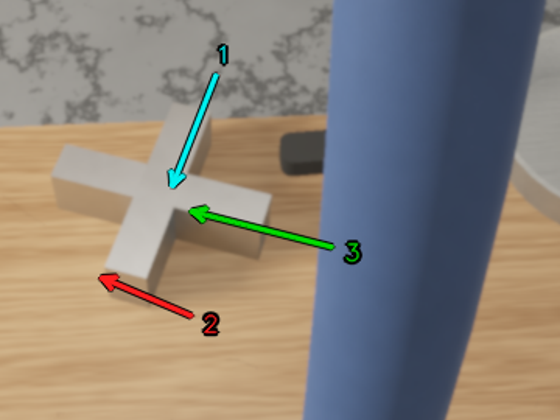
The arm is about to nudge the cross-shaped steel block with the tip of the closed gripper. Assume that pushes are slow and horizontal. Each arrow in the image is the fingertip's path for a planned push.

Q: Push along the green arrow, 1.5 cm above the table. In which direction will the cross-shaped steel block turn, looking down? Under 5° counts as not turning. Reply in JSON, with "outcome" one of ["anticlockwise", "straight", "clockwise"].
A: {"outcome": "straight"}
